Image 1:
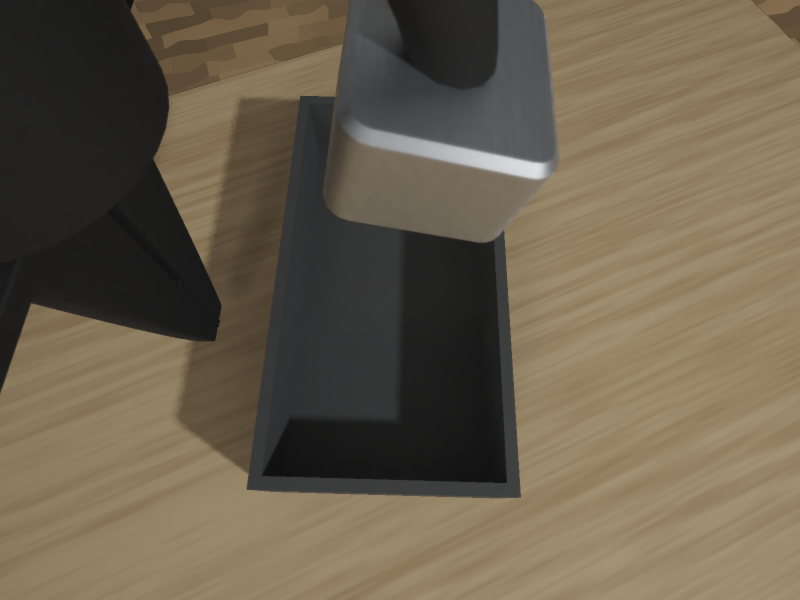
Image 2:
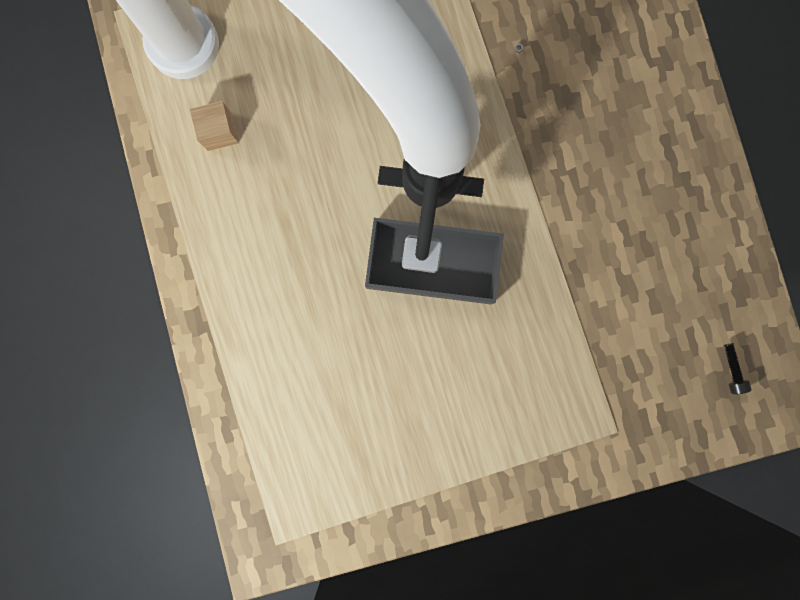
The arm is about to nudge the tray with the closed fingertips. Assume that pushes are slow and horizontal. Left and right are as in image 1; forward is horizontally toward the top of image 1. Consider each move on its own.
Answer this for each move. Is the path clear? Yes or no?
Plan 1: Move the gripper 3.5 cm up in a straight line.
Yes
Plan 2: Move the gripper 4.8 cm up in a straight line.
Yes
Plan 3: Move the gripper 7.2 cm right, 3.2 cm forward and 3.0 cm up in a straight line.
No
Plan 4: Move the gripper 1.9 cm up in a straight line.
Yes
